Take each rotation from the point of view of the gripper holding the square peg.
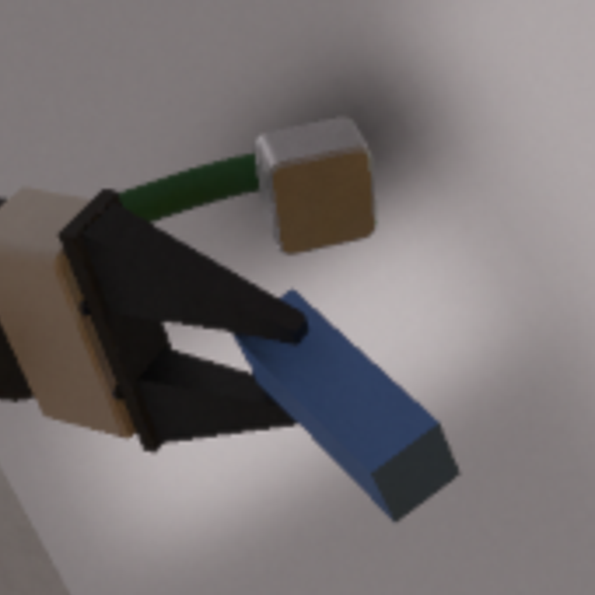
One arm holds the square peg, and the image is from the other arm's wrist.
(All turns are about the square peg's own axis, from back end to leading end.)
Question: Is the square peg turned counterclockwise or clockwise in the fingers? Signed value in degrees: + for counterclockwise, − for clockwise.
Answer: -9.8
